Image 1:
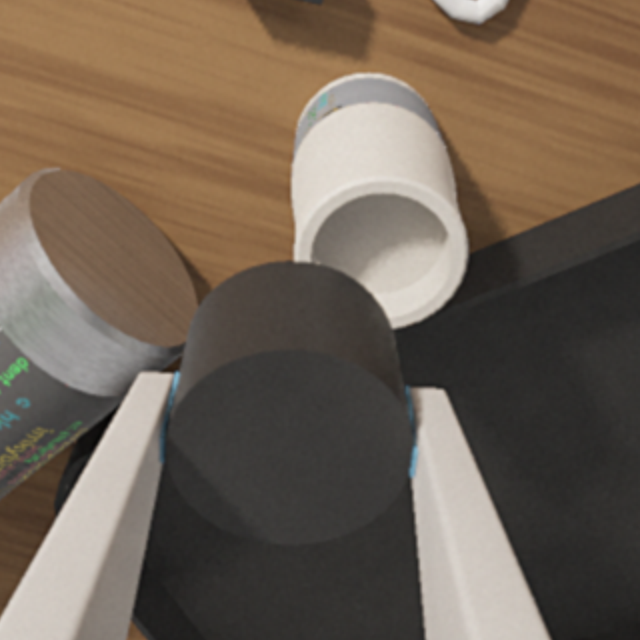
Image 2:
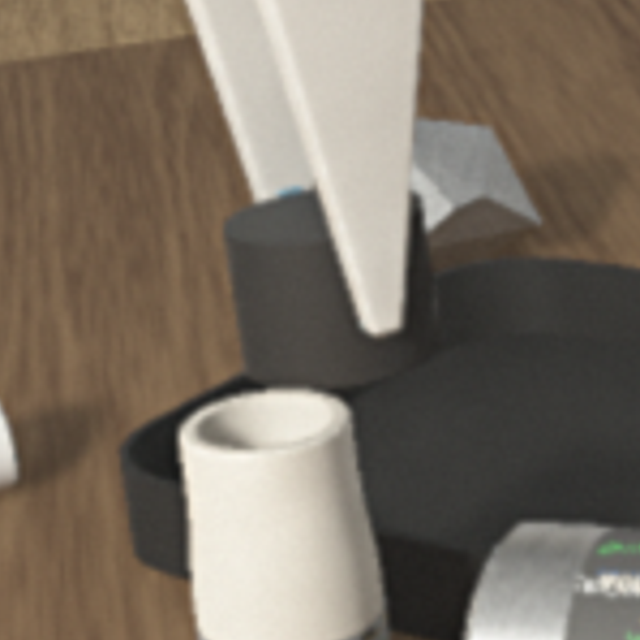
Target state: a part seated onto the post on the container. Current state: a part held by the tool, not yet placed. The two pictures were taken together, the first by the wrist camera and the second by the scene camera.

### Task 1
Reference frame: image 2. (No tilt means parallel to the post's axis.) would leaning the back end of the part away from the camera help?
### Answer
no
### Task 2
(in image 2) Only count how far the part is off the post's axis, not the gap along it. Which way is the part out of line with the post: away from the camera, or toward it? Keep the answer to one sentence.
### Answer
It is out of line toward the camera.
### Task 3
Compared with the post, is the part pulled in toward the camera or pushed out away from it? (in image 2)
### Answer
Pulled in
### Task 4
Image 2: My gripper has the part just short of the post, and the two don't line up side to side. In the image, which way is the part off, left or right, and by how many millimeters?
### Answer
Right, 18 mm
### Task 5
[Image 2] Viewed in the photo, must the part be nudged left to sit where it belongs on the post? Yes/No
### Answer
Yes
